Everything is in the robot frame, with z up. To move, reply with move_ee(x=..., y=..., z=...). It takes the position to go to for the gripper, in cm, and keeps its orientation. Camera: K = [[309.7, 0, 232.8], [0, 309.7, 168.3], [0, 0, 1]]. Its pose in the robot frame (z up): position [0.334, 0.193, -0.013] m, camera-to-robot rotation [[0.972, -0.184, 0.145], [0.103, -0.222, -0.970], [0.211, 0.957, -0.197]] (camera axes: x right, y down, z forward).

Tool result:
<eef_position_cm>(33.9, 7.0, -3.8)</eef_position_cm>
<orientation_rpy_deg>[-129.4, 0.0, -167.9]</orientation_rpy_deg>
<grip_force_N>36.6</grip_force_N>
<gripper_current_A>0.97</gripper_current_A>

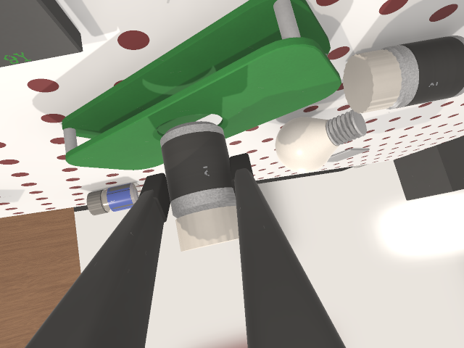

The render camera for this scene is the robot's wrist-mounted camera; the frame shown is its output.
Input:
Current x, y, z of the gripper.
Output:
(33.9, 7.0, -3.8)
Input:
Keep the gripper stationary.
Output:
move_ee(x=33.9, y=7.0, z=-3.8)
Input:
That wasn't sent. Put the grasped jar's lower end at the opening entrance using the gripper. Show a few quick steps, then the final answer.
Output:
Now at (33.9, 7.0, -3.8)
Move by (0.0, 0.0, -0.1)
x: 33.9 + 0.0 = 33.9
y: 7.0 + 0.0 = 7.0
z: -3.8 - 0.1 = -3.9
Final answer: move_ee(x=33.9, y=7.0, z=-3.9)
